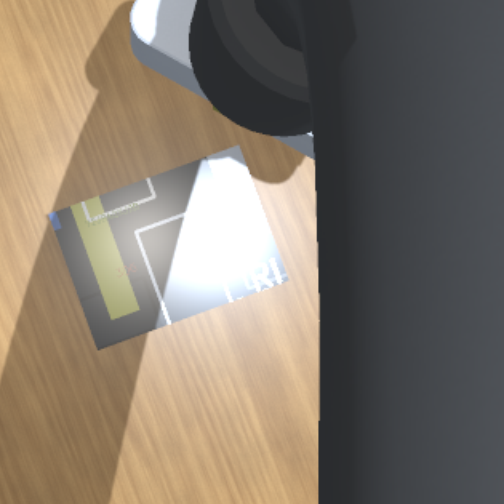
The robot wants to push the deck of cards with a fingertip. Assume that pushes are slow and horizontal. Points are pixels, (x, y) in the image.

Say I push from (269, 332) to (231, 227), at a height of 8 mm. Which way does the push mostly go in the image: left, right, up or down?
up

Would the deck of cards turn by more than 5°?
Yes.
